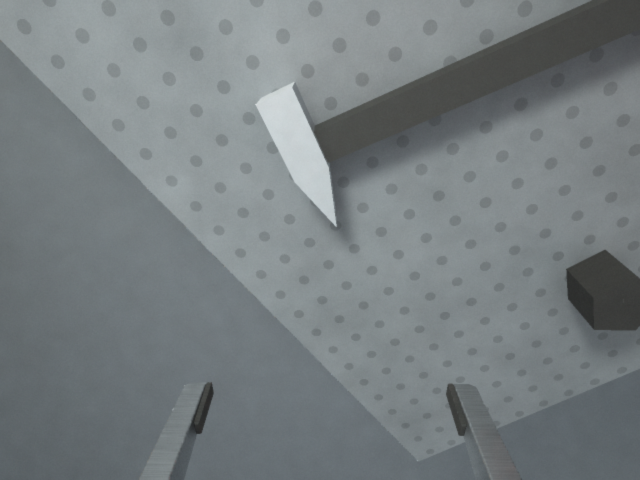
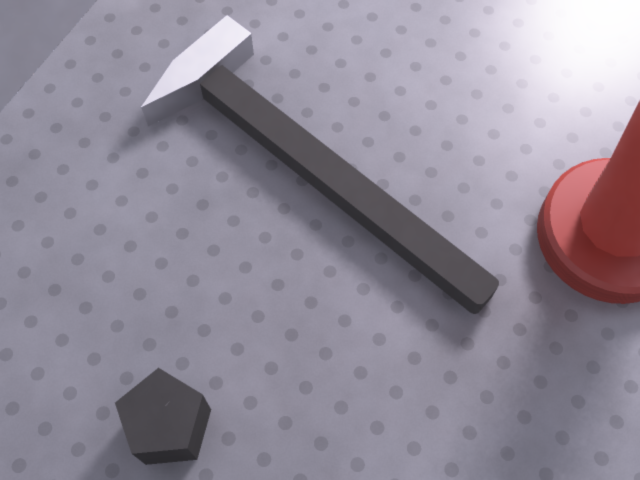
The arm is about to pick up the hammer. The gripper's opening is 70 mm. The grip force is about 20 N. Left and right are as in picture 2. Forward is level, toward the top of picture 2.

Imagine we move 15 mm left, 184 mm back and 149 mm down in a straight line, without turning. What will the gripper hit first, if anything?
The pentagonal block
